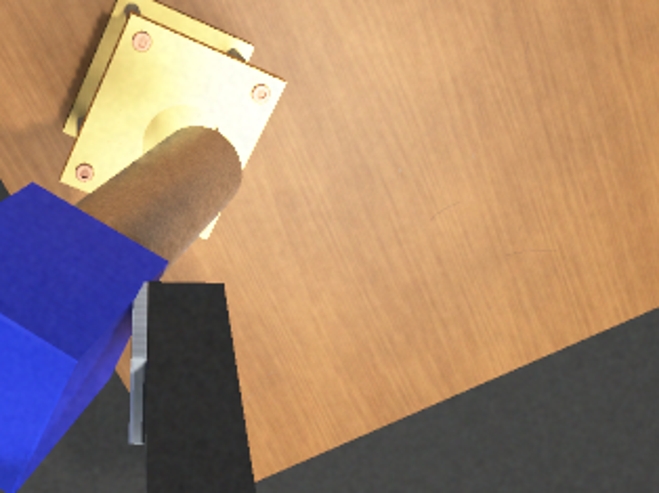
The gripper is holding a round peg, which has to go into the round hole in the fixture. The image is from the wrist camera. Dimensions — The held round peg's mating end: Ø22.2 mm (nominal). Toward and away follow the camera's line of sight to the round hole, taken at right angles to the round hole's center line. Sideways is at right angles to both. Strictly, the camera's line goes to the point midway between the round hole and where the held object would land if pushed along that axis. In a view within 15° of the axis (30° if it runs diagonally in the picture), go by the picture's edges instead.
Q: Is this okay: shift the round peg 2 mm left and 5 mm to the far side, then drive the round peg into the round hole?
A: No. Swing the round peg's tail end 22° right and 10° to the far side, pivoting on its tip. Then make that move, and guide it straight in.
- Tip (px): [198, 169]
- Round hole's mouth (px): [181, 143]
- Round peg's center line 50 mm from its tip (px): [124, 236]
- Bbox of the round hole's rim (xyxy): [142, 105, 220, 180]
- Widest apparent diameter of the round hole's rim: 79 px
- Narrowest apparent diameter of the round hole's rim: 75 px
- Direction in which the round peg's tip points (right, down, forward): [0.36, -0.37, 0.86]
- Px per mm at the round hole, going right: 3.5
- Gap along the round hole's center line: 41 mm
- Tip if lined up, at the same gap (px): [197, 190]
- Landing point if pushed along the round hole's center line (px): [181, 125]
